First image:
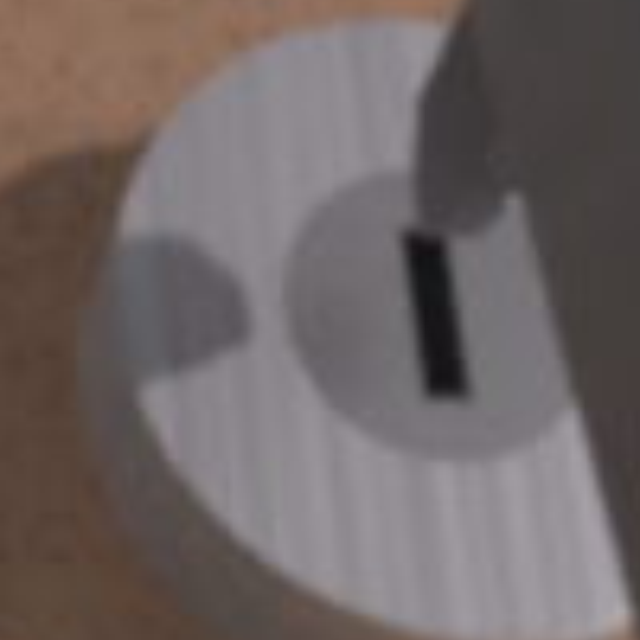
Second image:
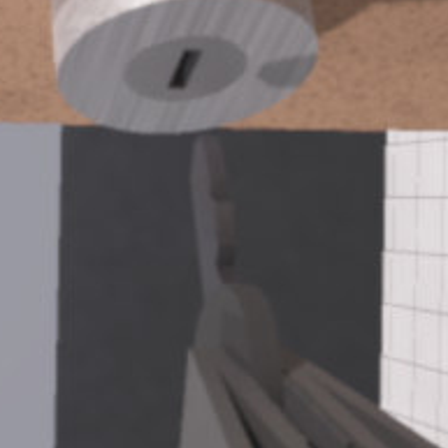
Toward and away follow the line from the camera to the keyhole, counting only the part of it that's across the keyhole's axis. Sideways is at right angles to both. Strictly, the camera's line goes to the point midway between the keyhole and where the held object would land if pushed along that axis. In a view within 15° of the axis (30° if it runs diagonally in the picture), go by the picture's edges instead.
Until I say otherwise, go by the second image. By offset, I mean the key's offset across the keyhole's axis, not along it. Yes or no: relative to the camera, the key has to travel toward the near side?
Yes
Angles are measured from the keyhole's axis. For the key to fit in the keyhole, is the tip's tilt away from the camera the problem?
No
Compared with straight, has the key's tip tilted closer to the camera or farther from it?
Closer to the camera.
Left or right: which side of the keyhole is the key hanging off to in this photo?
right
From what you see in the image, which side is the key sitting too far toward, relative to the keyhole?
The right
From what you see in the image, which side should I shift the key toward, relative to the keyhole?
The left
